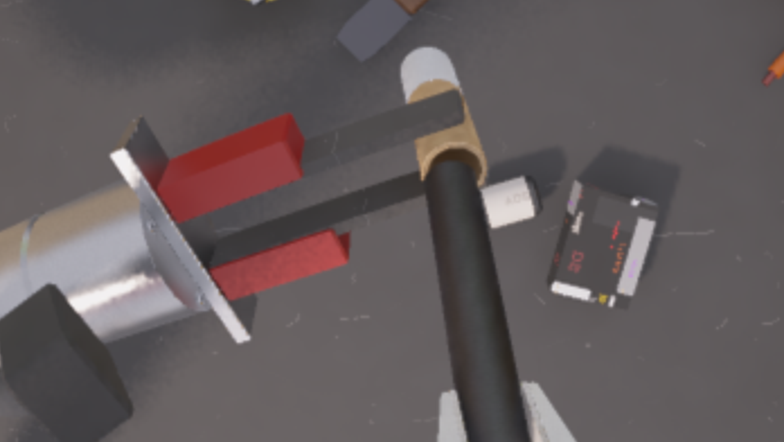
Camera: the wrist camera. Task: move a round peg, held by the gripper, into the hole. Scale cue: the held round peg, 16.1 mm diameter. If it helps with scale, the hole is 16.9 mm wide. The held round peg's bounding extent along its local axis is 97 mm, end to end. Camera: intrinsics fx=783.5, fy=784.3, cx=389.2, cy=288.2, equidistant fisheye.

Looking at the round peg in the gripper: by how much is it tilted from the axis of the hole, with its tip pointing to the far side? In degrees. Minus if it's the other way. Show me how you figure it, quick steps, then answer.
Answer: Tip at (449, 178)
50 mm back along its center line: (473, 309)
If it were straight, that would be at (475, 277)
The difference has a component of 33.3 px to the far side
At about 2.99 px/mm, that's 33.3 / 2.99 = 11.1 mm
Its rear end leans asin(11.1 / 50) = 13° that way, so its tip points to the near side
Answer: -13
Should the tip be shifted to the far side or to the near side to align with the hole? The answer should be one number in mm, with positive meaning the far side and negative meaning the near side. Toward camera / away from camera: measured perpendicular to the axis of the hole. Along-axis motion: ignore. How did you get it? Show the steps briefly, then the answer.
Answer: Tip at (449, 178), hole at (454, 171)
Gap along the axis ≈ 2.2 mm
Pushed straight in, it lands at (448, 174)
Its miss has a component of 1.2 px to the far side
Scale that way ≈ 2.8 px/mm
Offset = 1.2 / 2.8 = 0.4 mm
Answer: -0.4
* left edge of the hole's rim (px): (428, 178)
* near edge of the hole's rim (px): (448, 148)
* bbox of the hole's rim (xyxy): [427, 147, 481, 195]
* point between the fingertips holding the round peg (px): (488, 398)
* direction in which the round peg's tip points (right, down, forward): [-0.08, -0.78, 0.62]
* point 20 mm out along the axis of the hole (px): (464, 206)
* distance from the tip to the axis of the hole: 2.0 mm
